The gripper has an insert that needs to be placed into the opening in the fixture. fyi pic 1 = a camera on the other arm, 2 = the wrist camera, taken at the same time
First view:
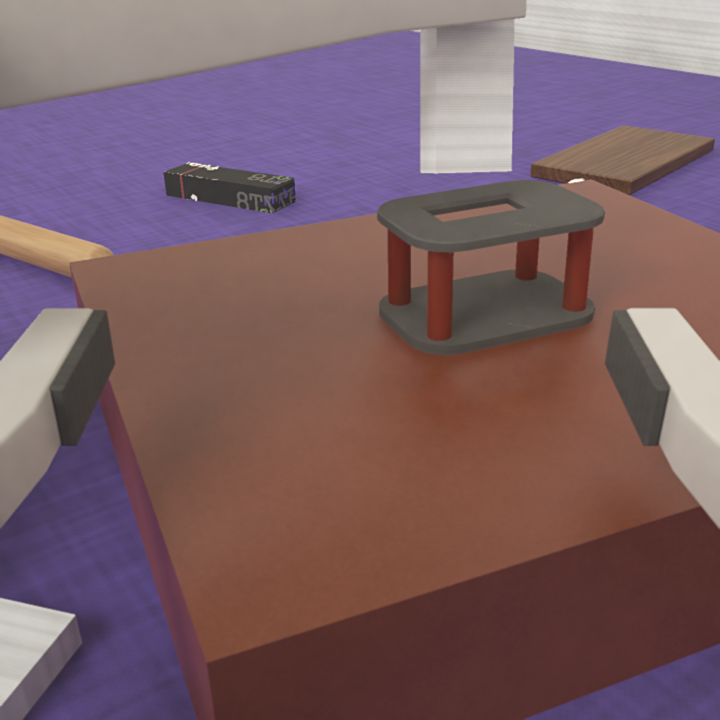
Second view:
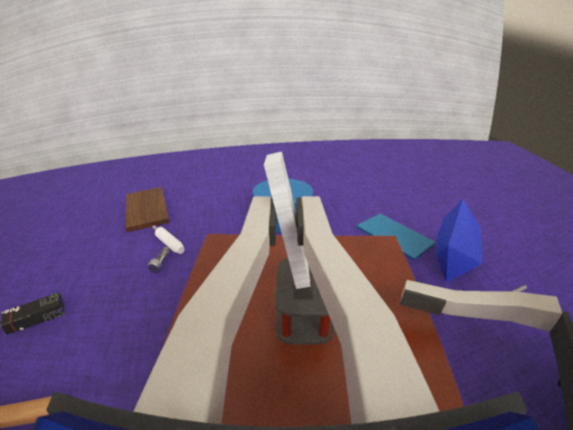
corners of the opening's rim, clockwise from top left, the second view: x=293, y=272, x=310, y=272, x=312, y=298, x=293, y=298
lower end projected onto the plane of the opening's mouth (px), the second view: x=302, y=288
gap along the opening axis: 8 mm
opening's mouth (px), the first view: x=477, y=206
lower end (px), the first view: x=466, y=171
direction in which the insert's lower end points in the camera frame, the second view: [0.22, 0.90, 0.38]
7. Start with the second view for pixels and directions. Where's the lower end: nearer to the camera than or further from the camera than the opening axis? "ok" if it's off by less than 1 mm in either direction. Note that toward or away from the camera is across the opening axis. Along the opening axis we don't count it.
nearer
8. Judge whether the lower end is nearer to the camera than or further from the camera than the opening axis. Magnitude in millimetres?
3 mm nearer
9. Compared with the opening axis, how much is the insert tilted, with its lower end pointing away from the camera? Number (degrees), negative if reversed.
-6
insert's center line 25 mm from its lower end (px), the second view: x=291, y=231
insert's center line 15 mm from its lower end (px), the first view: x=467, y=94
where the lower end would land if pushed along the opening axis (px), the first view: x=465, y=208
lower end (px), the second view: x=302, y=276
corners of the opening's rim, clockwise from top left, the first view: x=424, y=207, x=507, y=194, x=529, y=205, x=444, y=219
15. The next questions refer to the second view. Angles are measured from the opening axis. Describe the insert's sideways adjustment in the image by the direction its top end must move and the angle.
Right, 13°
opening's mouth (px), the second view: x=302, y=284
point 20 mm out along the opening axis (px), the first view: x=480, y=107
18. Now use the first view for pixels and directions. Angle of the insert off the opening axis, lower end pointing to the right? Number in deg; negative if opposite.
1
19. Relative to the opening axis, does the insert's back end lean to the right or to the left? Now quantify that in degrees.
1 degree left
